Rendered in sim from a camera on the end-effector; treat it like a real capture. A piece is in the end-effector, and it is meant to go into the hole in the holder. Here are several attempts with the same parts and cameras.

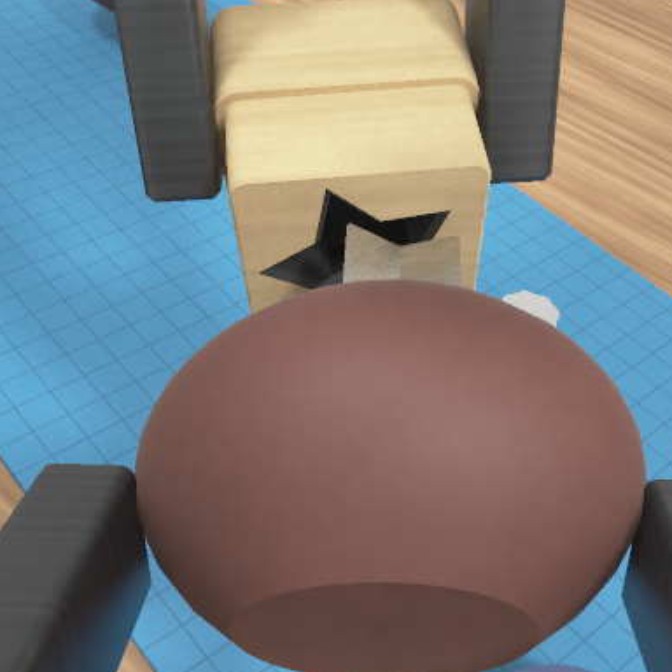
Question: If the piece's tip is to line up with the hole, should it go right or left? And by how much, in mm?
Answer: 4 mm left
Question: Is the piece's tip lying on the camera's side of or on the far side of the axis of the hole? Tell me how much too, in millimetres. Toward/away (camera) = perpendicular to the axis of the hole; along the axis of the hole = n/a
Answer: 1 mm to the far side

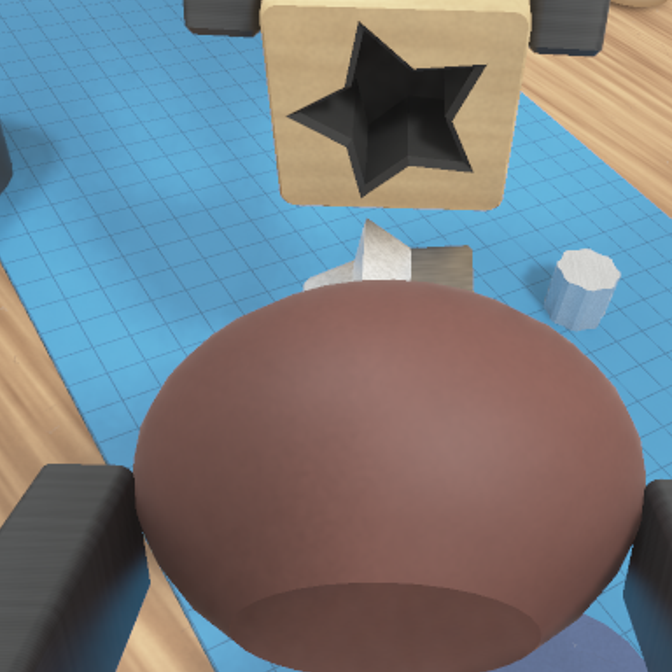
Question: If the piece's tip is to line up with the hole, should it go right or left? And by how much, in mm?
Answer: 1 mm left
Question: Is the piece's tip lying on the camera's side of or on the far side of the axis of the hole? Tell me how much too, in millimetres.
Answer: 13 mm to the far side
